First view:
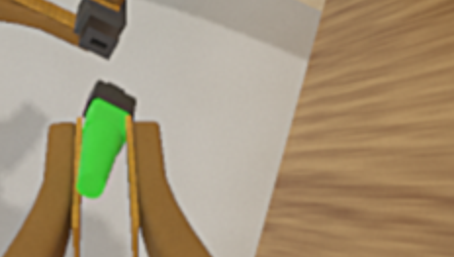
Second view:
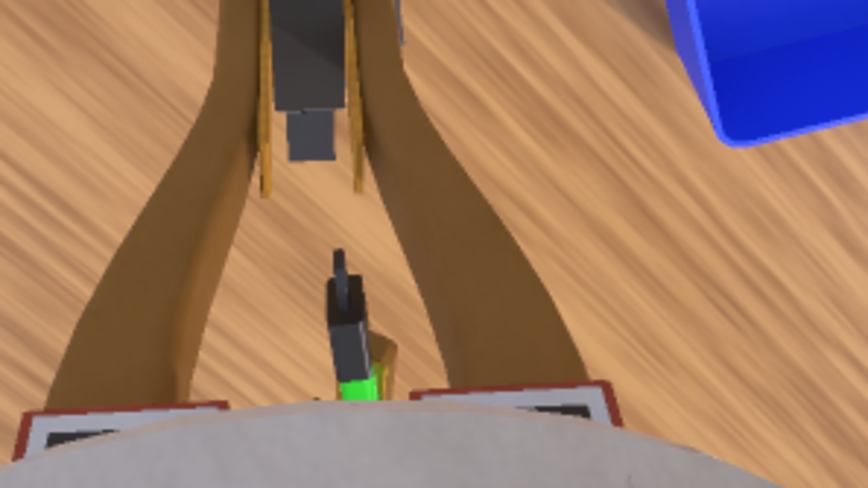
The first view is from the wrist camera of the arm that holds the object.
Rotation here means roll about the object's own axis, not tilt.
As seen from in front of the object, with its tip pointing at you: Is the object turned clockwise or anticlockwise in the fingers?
Anticlockwise

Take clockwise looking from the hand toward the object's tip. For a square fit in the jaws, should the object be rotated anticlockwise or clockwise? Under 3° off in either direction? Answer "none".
Anticlockwise
